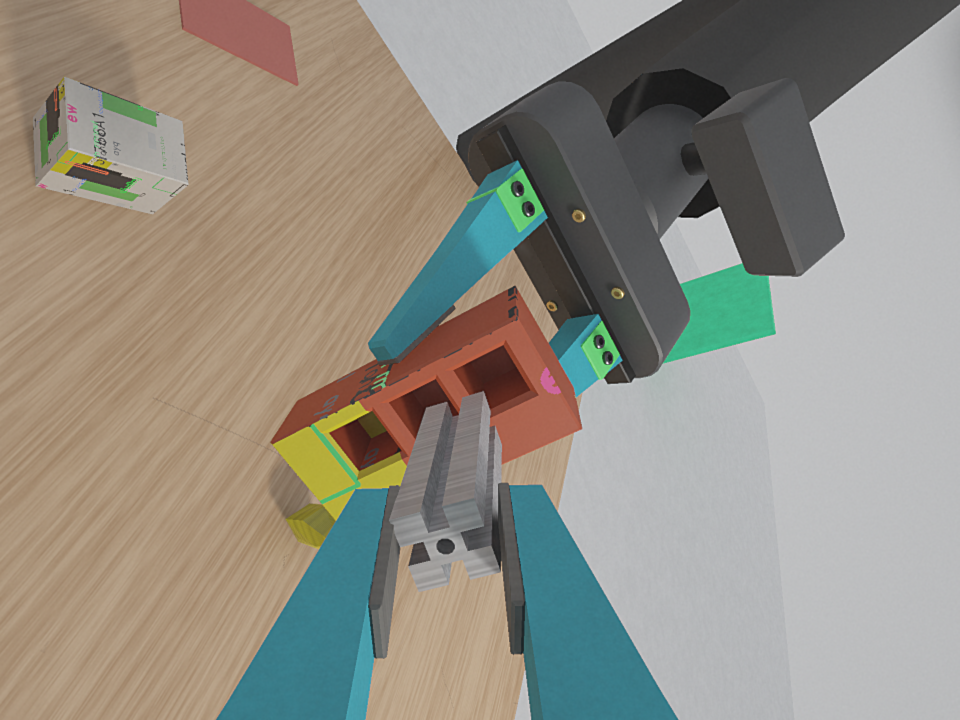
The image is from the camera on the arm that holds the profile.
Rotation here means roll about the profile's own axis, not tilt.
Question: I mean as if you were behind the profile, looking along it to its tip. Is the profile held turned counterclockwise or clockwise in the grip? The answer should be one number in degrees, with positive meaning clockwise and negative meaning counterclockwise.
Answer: -17
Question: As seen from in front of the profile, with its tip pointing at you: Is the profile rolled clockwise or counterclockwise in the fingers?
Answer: Clockwise
